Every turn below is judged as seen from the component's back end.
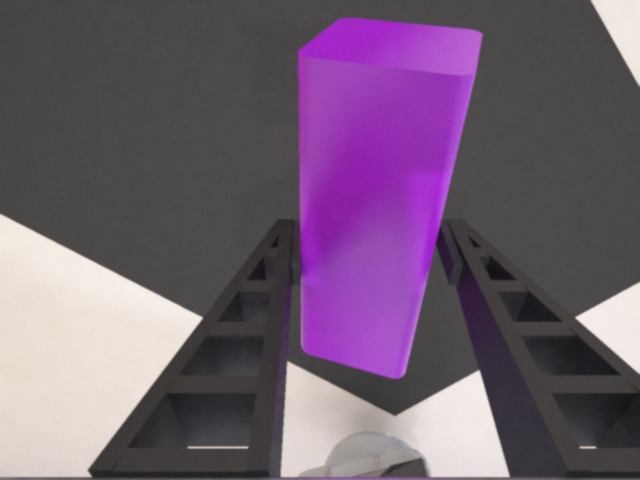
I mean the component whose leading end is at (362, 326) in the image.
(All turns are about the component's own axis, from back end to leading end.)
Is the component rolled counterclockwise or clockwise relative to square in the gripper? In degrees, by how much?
Clockwise, 18 deg
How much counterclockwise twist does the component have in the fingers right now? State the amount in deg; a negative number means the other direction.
-18
